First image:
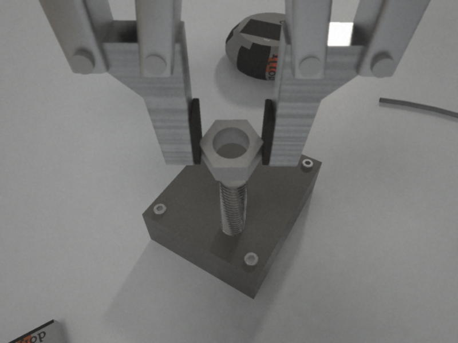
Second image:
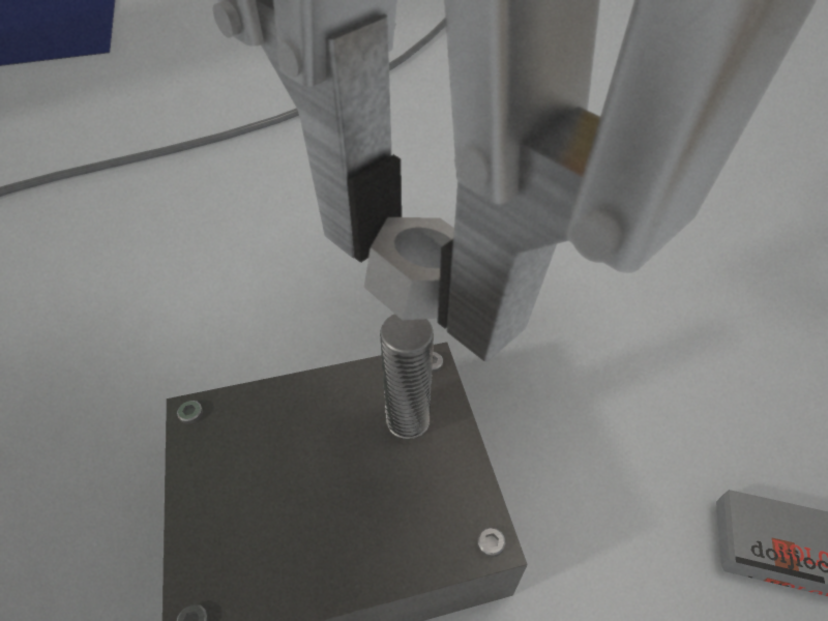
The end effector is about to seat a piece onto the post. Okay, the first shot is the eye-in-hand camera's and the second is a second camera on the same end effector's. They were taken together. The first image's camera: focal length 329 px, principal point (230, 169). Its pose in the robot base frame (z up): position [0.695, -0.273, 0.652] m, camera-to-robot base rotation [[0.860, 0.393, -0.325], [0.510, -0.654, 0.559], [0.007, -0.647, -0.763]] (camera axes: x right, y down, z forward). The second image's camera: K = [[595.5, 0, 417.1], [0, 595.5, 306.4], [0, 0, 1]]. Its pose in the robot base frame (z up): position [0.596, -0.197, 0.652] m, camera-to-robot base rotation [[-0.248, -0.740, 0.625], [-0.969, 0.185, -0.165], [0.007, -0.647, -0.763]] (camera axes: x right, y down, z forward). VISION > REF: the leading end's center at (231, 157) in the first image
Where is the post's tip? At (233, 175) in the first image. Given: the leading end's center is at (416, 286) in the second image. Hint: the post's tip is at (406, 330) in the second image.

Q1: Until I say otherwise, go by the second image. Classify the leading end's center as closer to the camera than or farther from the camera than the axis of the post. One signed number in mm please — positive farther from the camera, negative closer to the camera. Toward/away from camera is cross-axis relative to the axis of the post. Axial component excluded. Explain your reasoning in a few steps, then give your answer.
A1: The second image: leading end at (416, 286), post at (406, 330)
The first image: leading end at (231, 157), post at (233, 175)
Let g be the gap along the axis, d the offset away from the second image's camera, and s the offset to the right in the second image
s ≈ 1.8 mm
In the second image it looks 7.4 mm out along the axis: 0.62 g + 0.79 d - 0.01 s = 7.4
In the first image it looks 5.6 mm out along the axis: 0.63 g - 0.53 d - 0.56 s = 5.6
Solving: g = 11.1 mm, d = 0.7 mm
Final answer: 0.7
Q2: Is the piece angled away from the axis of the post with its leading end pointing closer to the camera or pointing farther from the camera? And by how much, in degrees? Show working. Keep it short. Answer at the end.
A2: Leading end at (416, 286)
10 mm back along its center line: (428, 239)
If it were straight, that would be at (417, 243)
The difference has a component of 5.4 px farther from the camera
At about 4.4 px/mm, that's 5.4 / 4.4 = 1.2 mm
Its rear end leans asin(1.2 / 10) = 7° that way, so its leading end points closer to the camera
Final answer: Closer, 7°
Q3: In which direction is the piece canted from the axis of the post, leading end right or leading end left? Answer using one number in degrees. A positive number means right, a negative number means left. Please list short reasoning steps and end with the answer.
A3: Leading end at (416, 286)
10 mm back along its center line: (428, 239)
If it were straight, that would be at (417, 243)
The difference has a component of 11.6 px right
At about 6.36 px/mm, that's 11.6 / 6.36 = 1.8 mm
Its rear end leans asin(1.8 / 10) = 10° that way, so its leading end points left
Final answer: -10
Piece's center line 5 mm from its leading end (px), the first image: (231, 149)
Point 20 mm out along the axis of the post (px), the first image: (234, 132)
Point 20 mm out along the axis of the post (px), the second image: (406, 251)
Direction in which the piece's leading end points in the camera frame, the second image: [-0.19, 0.72, 0.66]
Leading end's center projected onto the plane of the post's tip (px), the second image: (416, 327)
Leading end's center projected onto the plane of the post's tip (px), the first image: (231, 179)
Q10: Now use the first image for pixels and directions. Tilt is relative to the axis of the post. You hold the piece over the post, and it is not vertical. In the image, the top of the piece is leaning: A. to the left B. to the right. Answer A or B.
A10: A
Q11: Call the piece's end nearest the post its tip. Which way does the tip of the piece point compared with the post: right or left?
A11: Right
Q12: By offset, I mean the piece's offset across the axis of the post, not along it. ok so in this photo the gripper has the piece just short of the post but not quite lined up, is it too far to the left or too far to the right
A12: too far to the left
